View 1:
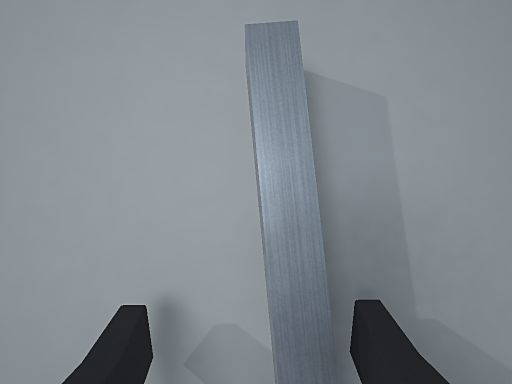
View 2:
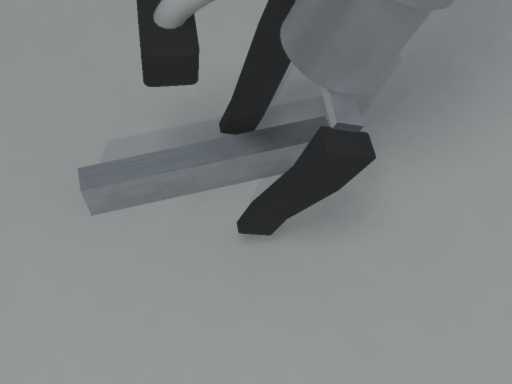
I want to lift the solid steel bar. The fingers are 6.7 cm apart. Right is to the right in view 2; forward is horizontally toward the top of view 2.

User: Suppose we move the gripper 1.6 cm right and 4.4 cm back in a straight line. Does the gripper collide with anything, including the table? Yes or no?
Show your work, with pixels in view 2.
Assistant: Path of the gripper's tip: (244, 176) to (270, 238)
Height above the table: 1.7 cm to 1.7 cm
After 0.9 cm, a finger hits the solid steel bar at (265, 128).
Answer: Yes
